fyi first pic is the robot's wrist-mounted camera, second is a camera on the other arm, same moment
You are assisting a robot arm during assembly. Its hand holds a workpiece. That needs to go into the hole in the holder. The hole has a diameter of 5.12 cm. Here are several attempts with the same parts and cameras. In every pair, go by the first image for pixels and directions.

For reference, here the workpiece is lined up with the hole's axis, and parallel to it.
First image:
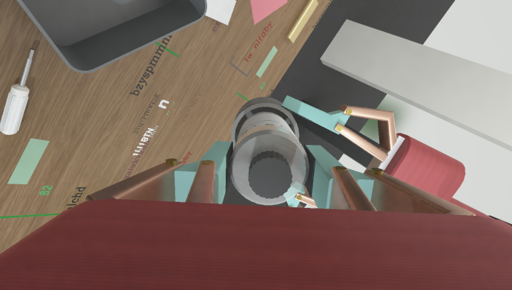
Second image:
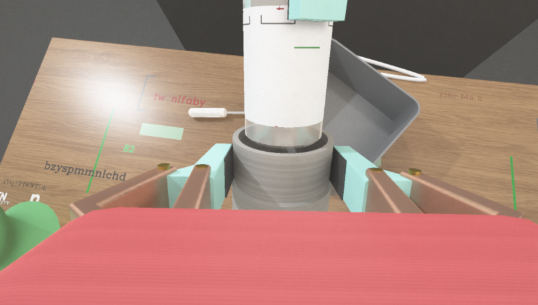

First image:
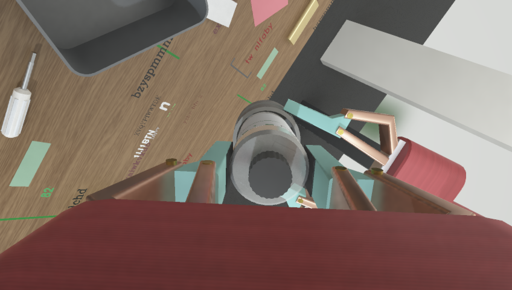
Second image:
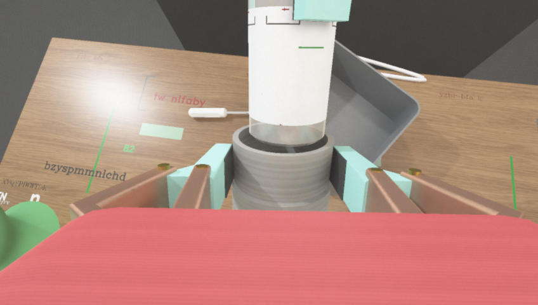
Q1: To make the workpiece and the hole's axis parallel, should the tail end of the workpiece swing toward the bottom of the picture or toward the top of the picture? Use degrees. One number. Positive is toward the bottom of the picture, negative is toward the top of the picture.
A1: 0
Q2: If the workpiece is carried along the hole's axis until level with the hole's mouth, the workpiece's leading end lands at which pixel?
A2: x=264, y=137
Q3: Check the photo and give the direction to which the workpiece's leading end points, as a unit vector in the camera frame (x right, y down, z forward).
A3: [0.01, -0.23, 0.97]
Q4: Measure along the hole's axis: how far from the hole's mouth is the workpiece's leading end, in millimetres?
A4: 0.2 mm
